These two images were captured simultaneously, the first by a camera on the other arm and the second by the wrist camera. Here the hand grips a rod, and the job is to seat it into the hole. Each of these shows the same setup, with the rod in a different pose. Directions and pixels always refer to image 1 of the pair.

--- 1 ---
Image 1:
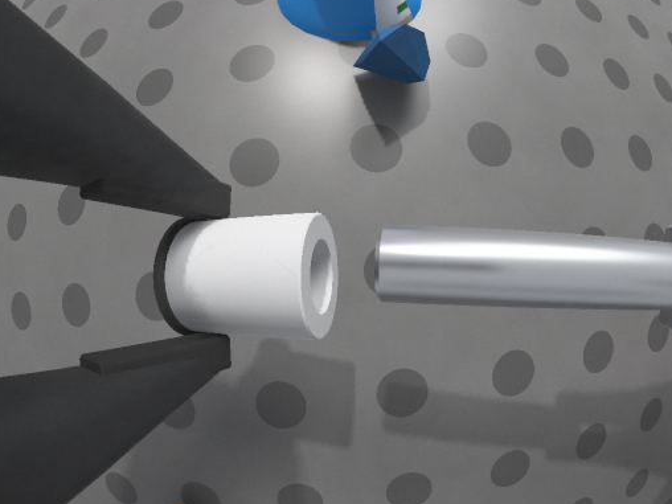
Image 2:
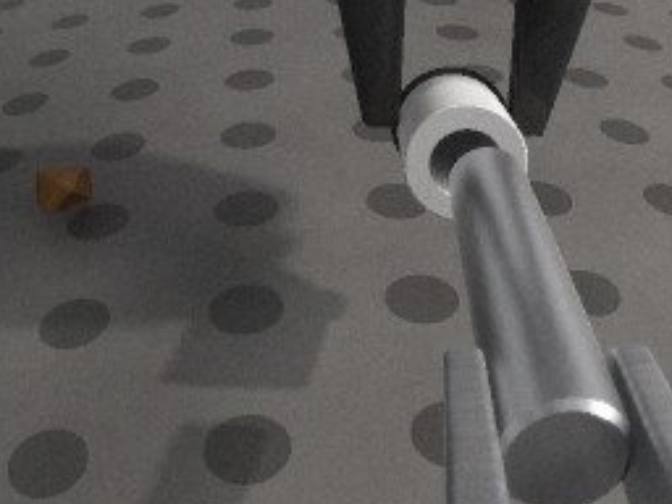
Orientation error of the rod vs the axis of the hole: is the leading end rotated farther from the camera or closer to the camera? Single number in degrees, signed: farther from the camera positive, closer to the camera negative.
-0.3
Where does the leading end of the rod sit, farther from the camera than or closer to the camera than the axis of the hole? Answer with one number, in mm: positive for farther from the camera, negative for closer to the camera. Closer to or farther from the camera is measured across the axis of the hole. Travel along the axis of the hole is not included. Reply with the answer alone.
-0.2
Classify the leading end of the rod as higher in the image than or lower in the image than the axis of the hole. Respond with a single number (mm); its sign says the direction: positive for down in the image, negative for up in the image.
-2.6

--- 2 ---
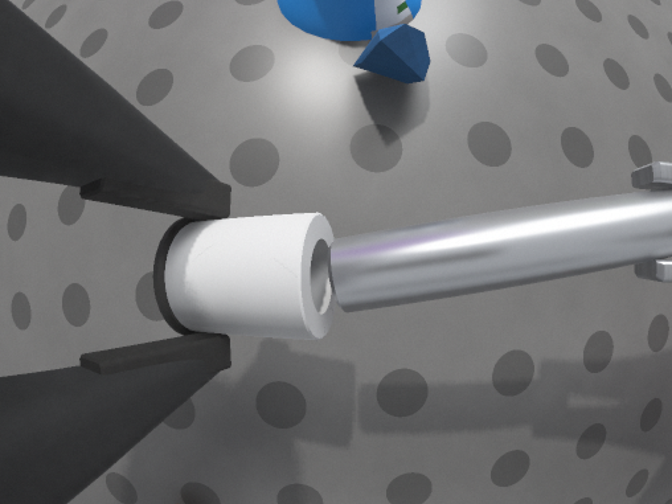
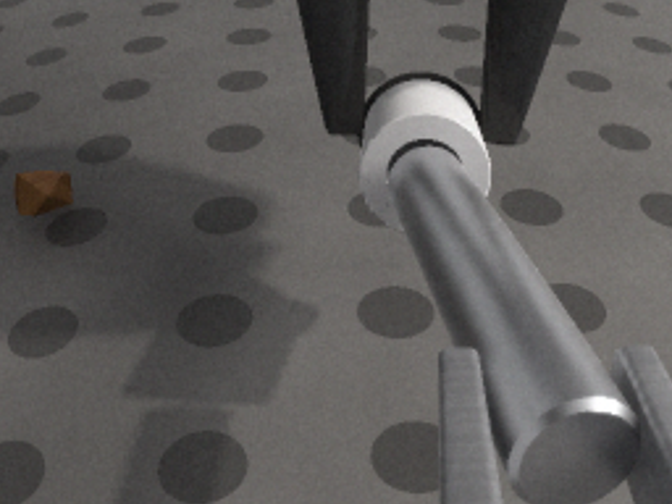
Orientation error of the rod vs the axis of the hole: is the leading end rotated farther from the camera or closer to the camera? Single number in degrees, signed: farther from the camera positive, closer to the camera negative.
0.2
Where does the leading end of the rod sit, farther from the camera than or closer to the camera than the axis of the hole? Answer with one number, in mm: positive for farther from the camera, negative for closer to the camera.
0.0
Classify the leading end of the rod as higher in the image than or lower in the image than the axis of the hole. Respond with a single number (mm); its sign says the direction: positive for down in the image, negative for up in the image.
0.0

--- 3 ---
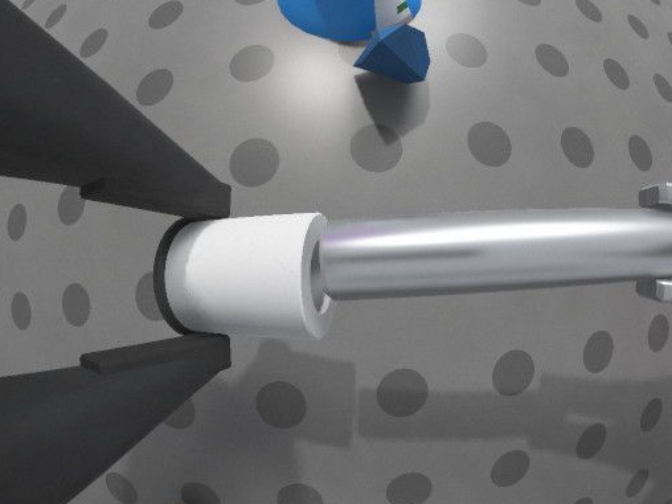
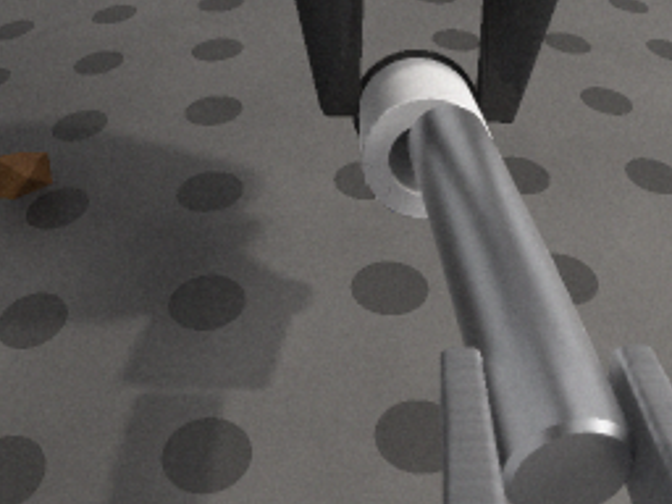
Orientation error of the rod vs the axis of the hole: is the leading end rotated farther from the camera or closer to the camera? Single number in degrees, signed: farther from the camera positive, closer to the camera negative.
-3.7
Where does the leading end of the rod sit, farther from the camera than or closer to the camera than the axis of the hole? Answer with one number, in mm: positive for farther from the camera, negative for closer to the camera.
-5.5
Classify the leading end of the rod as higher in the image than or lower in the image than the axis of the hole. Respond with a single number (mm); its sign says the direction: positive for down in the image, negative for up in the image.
-3.1

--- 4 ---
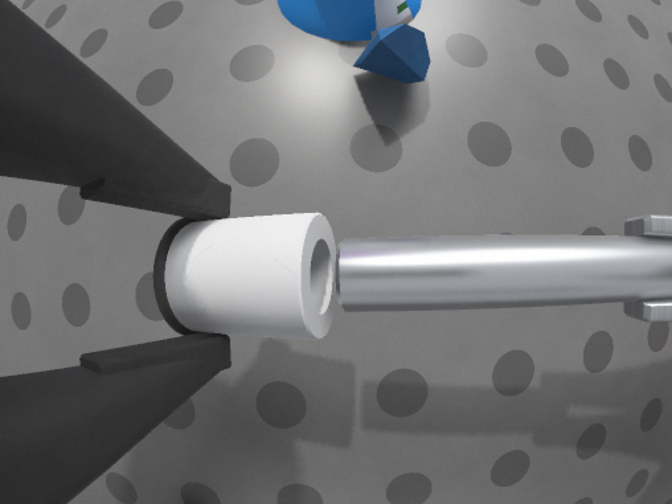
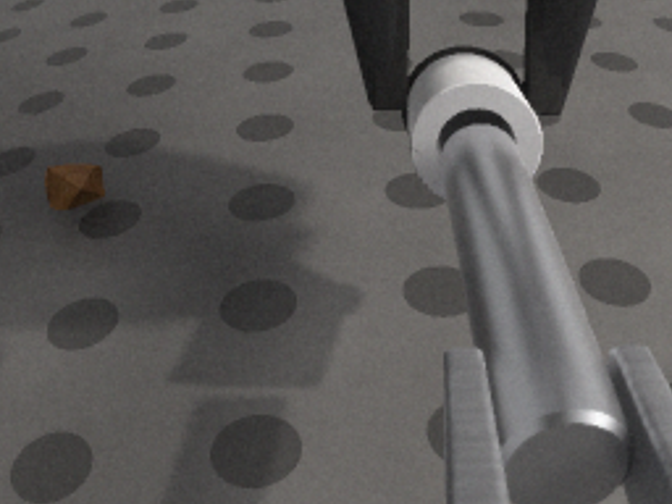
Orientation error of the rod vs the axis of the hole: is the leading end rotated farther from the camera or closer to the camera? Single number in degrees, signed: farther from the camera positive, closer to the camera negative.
-4.0
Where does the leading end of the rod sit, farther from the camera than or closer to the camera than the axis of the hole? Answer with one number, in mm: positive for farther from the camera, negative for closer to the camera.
1.6
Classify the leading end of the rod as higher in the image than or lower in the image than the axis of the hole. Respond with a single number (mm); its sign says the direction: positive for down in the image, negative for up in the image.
-0.2
